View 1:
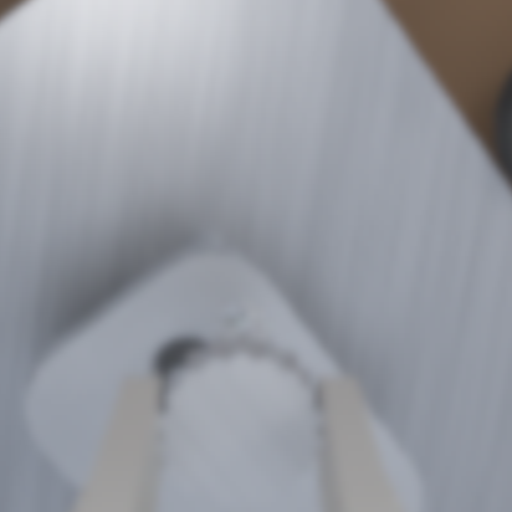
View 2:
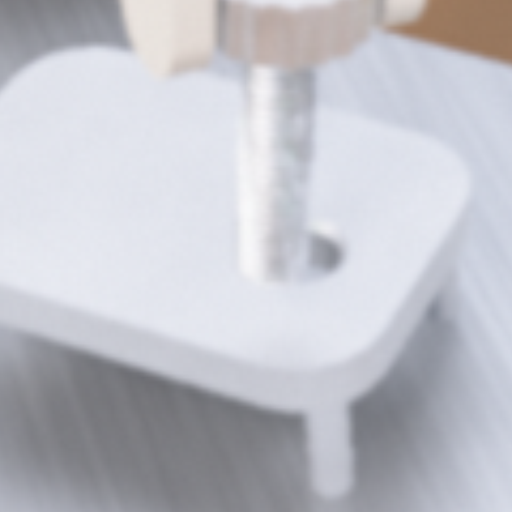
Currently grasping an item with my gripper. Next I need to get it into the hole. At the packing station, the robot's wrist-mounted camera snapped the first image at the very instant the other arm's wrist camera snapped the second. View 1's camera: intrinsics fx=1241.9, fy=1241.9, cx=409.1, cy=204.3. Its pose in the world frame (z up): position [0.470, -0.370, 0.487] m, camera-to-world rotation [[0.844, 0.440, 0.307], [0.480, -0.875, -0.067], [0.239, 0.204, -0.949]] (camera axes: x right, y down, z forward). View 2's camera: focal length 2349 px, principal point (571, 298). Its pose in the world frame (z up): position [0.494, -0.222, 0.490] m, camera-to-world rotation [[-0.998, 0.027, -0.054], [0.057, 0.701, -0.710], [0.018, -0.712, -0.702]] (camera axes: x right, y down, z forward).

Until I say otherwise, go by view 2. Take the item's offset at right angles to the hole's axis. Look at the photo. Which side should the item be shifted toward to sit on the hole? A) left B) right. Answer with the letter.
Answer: B

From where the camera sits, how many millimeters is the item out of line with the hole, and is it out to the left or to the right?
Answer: 3.5 mm, to the left
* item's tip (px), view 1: (242, 326)

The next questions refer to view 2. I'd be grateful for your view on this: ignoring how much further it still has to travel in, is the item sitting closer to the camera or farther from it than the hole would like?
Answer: closer

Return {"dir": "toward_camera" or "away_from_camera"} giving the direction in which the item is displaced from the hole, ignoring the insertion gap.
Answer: {"dir": "toward_camera"}
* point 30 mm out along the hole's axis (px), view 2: (284, 47)

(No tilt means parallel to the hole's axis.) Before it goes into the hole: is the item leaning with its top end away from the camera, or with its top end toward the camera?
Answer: away

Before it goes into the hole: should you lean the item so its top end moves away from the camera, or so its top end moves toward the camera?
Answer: toward
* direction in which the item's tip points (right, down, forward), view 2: [-0.11, 0.75, 0.65]
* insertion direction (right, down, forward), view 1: [-0.24, -0.20, 0.95]
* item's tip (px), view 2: (271, 264)
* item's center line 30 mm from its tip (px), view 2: (280, 40)
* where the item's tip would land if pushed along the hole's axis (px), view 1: (235, 308)

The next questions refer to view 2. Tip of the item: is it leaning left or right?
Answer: Left.

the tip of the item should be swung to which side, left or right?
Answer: right
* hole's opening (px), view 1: (185, 368)
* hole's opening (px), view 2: (301, 250)
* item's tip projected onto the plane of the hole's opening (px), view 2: (277, 323)
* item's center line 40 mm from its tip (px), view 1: (240, 431)
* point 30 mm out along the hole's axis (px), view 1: (201, 443)

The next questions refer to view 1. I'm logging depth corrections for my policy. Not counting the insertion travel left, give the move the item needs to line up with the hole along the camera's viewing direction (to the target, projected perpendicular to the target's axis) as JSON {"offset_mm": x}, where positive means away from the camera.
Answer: {"offset_mm": 7.1}
